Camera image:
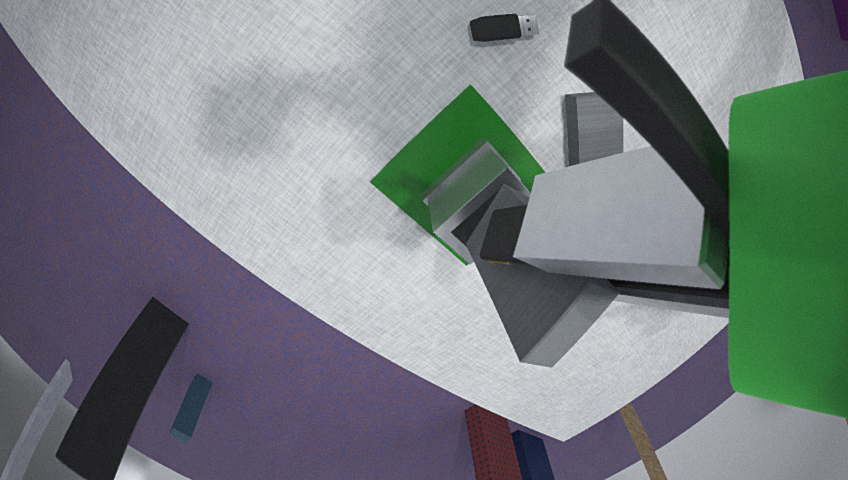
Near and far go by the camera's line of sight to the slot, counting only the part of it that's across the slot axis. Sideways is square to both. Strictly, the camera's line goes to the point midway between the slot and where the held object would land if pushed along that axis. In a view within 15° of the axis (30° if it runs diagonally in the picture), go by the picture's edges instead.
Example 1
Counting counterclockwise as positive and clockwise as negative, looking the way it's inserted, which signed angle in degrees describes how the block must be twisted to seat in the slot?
-18°

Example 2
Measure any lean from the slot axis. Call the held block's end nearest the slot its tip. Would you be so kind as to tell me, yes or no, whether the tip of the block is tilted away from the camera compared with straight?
No

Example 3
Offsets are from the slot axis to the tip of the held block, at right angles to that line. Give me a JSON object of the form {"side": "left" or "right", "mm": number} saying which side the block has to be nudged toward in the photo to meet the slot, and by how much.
{"side": "left", "mm": 3.2}

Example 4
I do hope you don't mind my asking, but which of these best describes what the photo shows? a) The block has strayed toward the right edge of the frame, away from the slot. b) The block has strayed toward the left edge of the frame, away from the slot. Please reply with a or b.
a

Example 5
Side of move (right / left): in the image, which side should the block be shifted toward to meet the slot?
Left

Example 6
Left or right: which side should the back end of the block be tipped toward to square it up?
Left

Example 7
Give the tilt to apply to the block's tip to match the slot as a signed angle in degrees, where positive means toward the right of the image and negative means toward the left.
+3°

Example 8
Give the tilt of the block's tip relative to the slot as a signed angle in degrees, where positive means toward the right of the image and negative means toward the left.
-3°
